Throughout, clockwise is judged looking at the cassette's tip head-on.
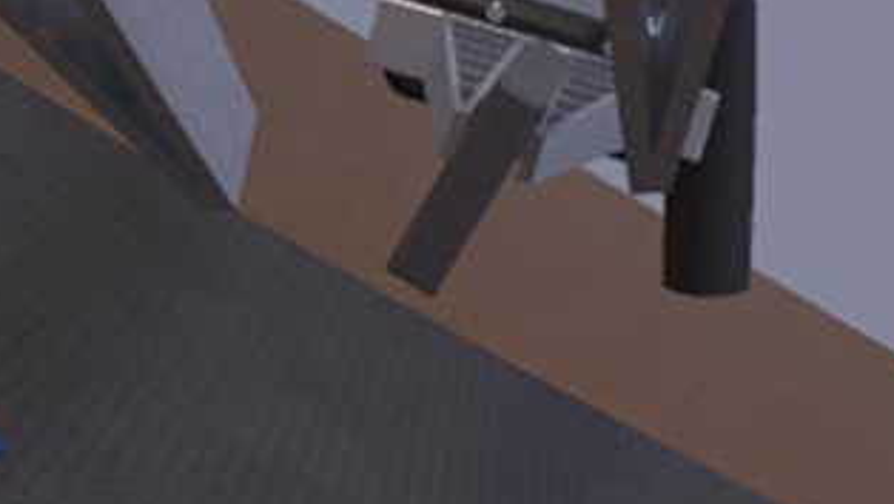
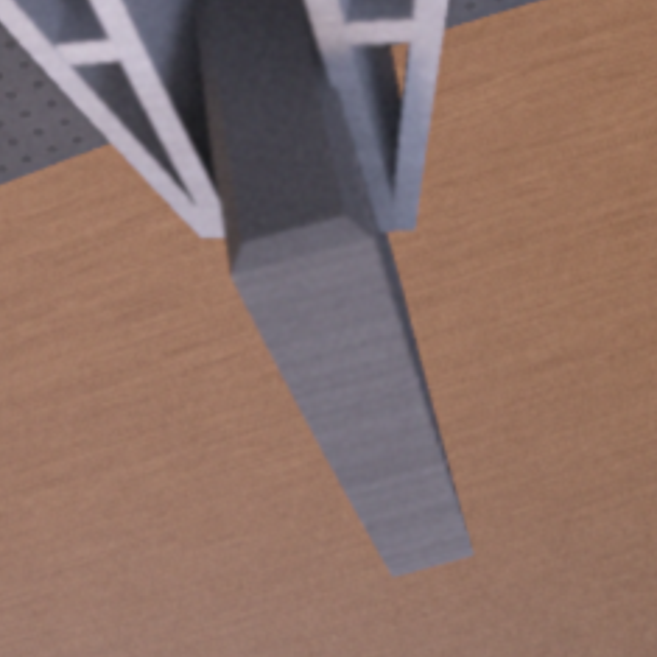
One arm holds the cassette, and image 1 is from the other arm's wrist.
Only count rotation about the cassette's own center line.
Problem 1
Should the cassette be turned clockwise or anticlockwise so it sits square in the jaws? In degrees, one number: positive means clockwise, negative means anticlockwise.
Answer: -15
